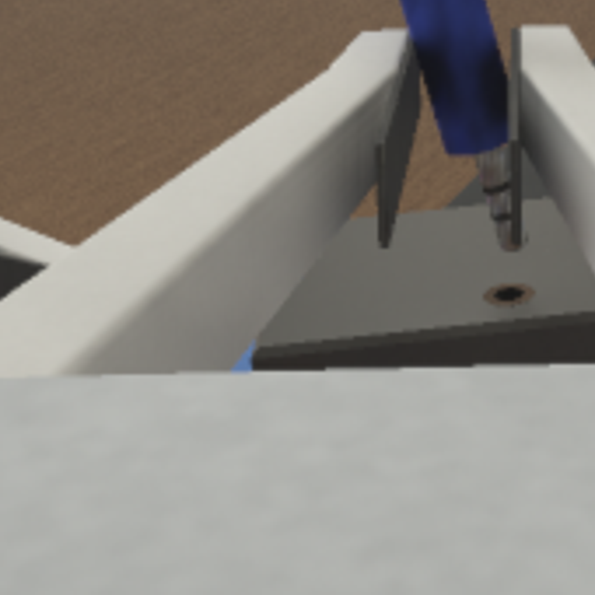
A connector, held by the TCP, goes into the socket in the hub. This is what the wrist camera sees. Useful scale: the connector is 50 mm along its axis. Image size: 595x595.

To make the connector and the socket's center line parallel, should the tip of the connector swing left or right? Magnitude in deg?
Left, 11 deg
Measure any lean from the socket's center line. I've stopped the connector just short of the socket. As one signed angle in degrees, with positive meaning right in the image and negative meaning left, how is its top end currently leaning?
-11°
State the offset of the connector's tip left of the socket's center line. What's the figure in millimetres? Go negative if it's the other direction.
-1
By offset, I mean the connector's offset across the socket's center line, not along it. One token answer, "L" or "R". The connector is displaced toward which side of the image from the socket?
R
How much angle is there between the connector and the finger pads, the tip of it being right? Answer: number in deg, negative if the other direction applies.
14
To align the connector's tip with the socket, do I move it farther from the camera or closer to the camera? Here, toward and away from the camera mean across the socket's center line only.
Closer
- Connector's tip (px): (515, 247)
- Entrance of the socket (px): (509, 294)
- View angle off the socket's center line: 65 deg
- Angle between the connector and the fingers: 91 deg
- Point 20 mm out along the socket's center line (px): (494, 134)
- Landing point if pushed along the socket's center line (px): (519, 286)
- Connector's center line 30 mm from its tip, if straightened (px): (494, 6)
